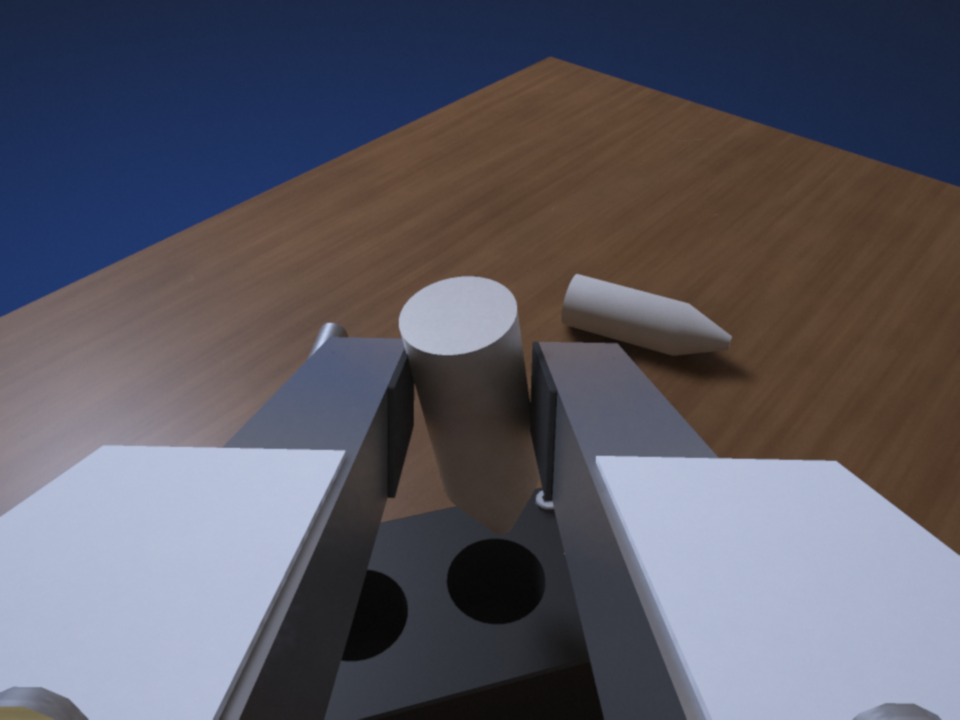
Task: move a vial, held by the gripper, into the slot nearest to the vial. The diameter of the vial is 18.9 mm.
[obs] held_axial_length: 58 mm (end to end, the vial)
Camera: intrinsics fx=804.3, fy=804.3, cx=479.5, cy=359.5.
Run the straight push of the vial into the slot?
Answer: Not yet. Tilt the vial's tail end 8° right and 2° to the far side, pivoting on its tip. Then slide it straight in.
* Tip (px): (501, 525)
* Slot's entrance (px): (496, 579)
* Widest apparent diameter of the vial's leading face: 23 px
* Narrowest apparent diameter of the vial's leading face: 19 px
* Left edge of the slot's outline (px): (446, 577)
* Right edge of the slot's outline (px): (545, 581)
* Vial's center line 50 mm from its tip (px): (465, 349)
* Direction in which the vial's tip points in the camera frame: [0.14, 0.72, 0.68]
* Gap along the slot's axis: 18.2 mm
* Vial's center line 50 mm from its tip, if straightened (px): (508, 341)
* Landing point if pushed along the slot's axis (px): (499, 575)
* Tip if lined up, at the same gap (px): (497, 529)
